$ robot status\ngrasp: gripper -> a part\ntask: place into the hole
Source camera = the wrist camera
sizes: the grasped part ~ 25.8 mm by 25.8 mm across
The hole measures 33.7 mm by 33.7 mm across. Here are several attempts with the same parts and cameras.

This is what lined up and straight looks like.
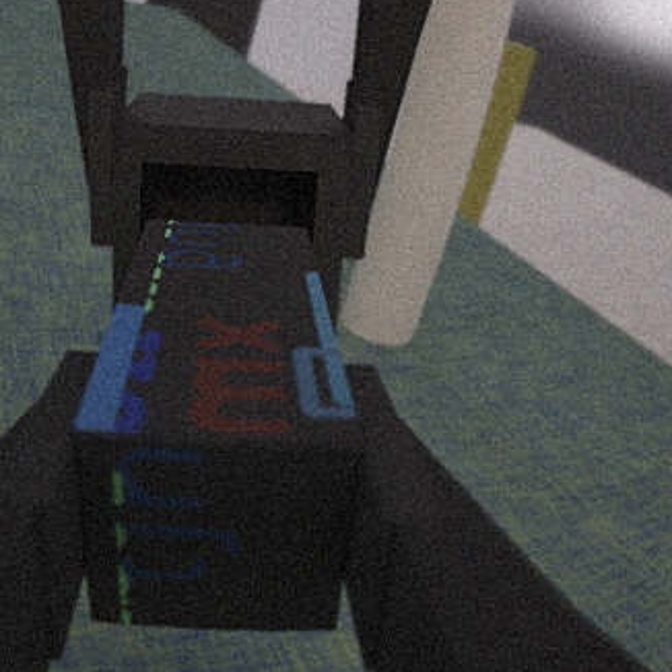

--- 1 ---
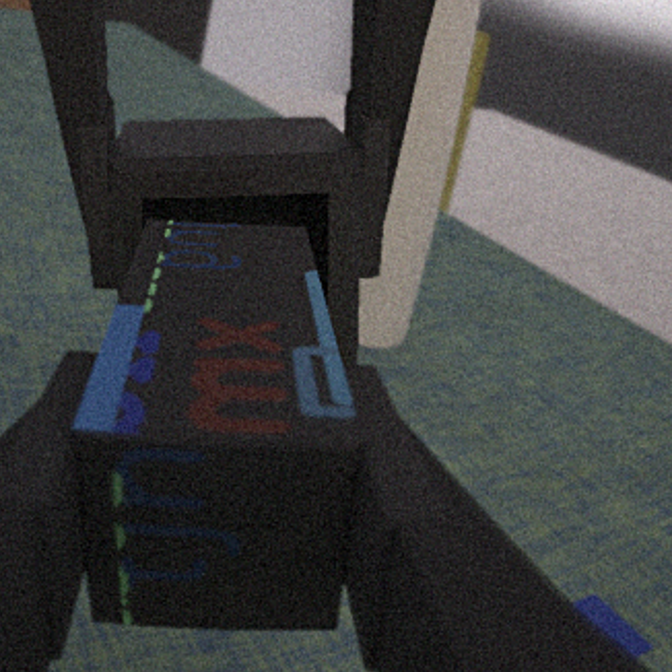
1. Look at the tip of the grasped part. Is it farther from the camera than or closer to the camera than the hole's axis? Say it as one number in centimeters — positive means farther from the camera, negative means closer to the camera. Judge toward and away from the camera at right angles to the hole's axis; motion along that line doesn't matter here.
-0.3
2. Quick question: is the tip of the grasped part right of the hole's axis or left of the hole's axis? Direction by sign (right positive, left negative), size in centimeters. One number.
-0.3
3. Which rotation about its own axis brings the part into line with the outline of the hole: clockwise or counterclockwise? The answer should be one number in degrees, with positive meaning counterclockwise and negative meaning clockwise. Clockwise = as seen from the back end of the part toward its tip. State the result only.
3.8
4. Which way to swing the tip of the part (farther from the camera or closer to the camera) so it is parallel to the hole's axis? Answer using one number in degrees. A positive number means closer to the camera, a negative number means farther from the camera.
0.0
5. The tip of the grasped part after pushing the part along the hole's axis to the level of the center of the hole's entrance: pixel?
[220, 269]
